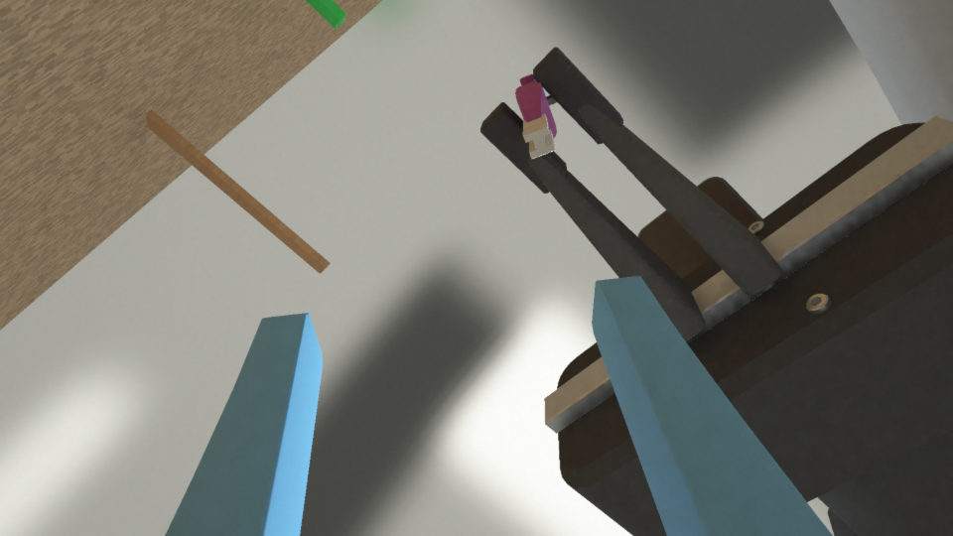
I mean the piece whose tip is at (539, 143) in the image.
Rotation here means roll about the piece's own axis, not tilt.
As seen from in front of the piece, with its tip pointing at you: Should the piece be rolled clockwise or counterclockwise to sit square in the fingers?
counterclockwise

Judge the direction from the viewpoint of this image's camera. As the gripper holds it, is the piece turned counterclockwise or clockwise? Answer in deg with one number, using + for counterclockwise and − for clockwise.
-24
